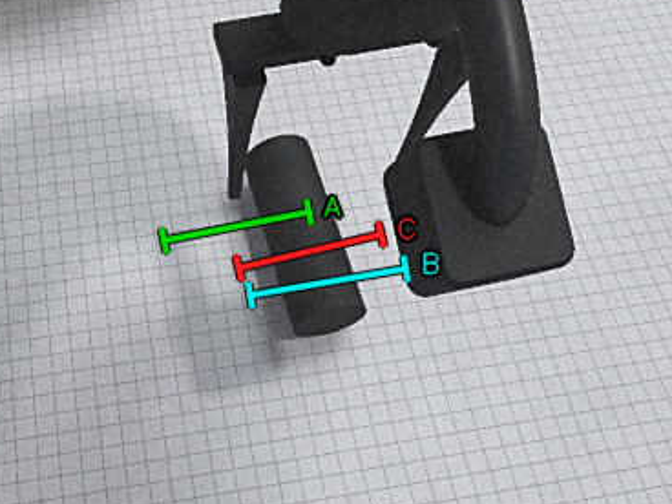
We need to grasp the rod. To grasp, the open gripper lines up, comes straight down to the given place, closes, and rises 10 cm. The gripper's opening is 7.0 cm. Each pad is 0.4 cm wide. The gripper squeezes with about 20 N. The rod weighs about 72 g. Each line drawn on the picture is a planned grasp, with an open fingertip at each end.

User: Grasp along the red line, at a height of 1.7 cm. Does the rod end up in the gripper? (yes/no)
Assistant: yes
